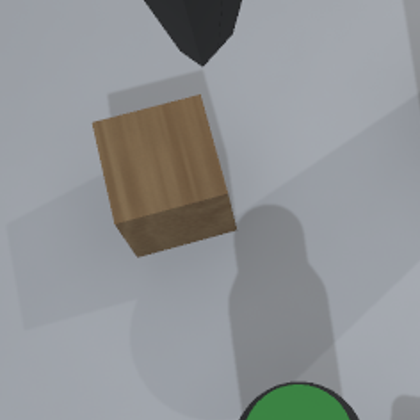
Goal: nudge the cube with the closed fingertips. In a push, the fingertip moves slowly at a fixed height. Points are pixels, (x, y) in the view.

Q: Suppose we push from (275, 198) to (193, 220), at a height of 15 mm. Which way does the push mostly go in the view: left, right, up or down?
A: left

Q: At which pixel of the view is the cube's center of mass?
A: (167, 178)

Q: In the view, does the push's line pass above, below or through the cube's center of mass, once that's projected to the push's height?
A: Below it

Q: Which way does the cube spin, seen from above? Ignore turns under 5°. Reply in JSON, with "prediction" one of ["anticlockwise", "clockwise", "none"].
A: {"prediction": "clockwise"}
